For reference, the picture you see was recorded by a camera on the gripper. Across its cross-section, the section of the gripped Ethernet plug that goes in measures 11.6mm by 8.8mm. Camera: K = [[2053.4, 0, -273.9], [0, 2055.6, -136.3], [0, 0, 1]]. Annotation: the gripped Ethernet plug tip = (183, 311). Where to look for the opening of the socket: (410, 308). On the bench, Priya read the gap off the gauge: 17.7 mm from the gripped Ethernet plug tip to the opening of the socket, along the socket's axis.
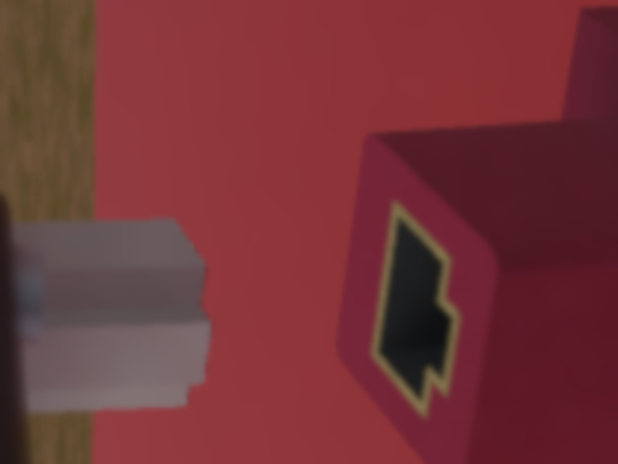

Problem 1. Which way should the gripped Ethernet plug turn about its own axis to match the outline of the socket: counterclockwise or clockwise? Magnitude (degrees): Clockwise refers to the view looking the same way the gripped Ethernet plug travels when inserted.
0 degrees
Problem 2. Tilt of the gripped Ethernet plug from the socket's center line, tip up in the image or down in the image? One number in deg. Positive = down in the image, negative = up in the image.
3
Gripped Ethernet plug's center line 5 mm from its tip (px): (117, 313)
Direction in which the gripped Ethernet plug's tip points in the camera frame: [0.99, 0.00, 0.15]
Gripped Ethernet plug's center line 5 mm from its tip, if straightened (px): (118, 317)
